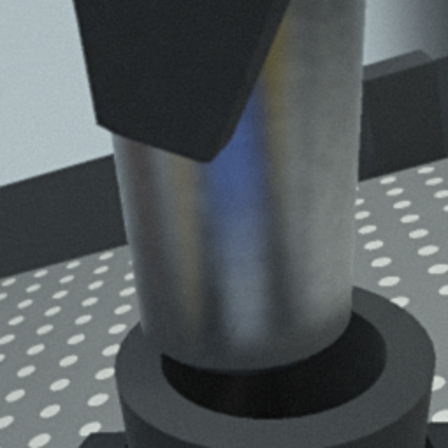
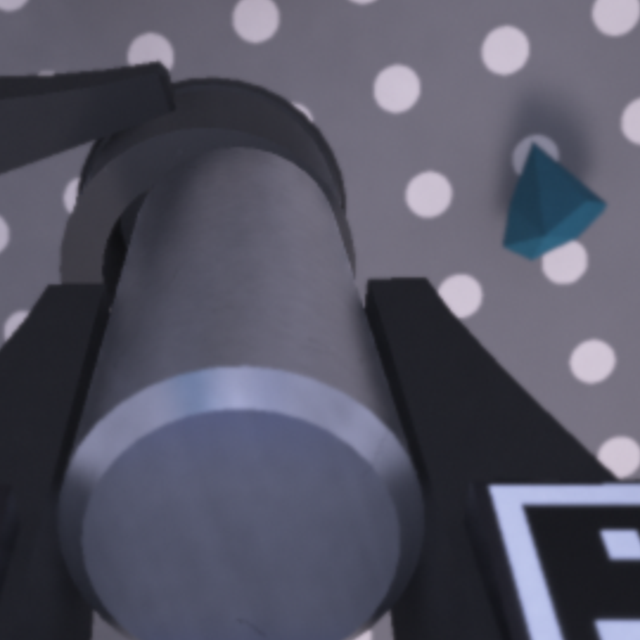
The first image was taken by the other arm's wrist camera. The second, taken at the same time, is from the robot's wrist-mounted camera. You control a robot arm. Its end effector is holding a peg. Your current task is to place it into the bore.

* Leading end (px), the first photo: [245, 325]
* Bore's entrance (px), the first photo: [272, 350]
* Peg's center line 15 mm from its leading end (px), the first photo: [239, 207]
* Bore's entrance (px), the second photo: [206, 274]
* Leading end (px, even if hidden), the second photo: [235, 243]
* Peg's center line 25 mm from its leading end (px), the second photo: [236, 322]
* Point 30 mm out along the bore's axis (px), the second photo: [200, 379]
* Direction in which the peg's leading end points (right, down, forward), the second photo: [0.04, -0.41, 0.91]
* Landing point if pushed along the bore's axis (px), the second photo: [235, 241]
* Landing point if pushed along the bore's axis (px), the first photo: [246, 330]
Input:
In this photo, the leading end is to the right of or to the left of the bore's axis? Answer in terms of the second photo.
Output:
Right
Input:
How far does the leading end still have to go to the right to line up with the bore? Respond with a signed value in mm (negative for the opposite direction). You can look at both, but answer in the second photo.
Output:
-4
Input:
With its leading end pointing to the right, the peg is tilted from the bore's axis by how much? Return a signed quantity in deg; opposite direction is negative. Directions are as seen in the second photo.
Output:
0
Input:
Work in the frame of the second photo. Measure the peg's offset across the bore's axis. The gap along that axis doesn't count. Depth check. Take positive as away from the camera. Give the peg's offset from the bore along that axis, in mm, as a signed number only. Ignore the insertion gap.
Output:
-5
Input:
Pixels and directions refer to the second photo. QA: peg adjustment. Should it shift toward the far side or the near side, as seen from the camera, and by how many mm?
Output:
Far side, 5 mm
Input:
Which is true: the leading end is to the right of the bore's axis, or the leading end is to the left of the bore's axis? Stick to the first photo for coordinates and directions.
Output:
Left
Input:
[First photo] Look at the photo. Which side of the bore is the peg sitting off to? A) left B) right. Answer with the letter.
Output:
A
